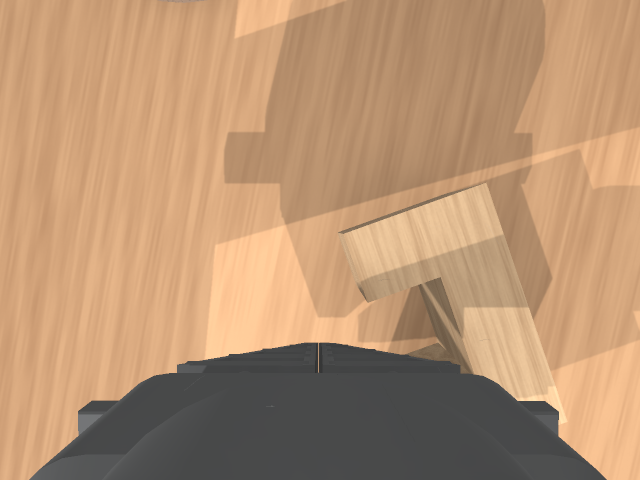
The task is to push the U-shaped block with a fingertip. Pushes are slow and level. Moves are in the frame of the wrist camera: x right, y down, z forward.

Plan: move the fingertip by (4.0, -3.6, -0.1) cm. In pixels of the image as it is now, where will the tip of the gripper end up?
(428, 260)

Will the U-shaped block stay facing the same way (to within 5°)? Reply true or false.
false

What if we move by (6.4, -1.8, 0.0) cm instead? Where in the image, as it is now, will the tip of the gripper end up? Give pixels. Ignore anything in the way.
(490, 309)
